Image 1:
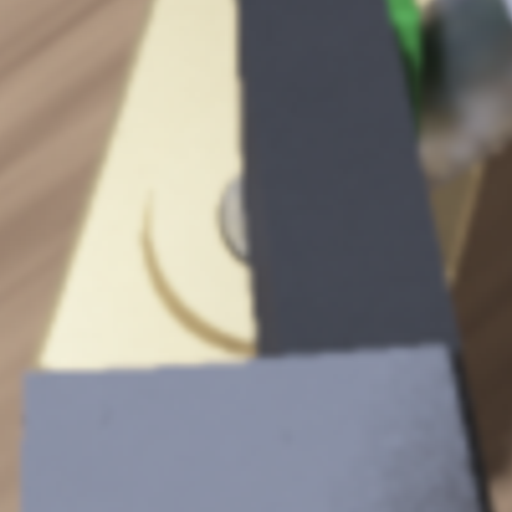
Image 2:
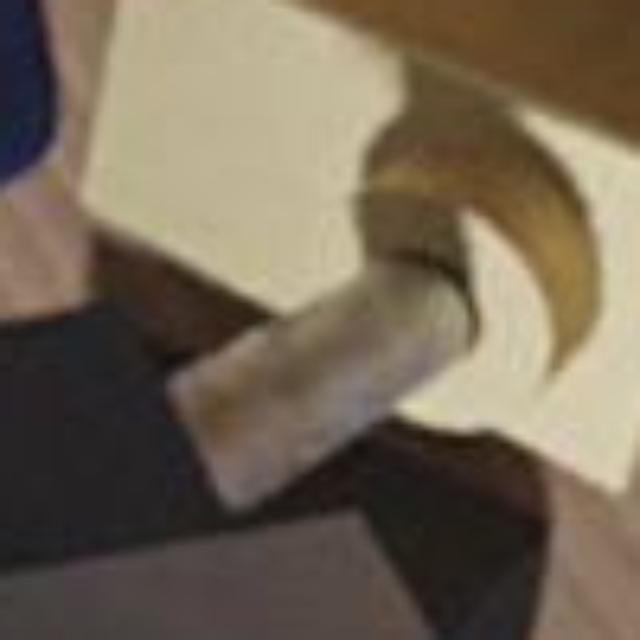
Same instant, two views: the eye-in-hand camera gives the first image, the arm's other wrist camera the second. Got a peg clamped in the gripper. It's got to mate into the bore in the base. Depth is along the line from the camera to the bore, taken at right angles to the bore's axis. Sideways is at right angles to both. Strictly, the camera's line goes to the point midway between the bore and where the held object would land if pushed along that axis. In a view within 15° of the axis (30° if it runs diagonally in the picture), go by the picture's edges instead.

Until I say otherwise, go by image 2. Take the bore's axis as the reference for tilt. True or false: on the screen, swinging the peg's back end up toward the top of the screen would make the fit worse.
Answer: True
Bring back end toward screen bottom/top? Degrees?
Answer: Toward screen bottom, 4°
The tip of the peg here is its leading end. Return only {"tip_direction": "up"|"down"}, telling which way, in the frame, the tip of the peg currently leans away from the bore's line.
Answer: {"tip_direction": "down"}
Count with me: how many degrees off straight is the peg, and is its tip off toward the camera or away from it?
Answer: 5 degrees, away from the camera.
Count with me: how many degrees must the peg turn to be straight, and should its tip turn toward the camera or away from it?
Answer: 5 degrees, toward the camera.
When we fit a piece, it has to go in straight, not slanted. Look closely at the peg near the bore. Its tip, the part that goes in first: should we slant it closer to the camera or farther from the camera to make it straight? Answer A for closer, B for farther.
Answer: A
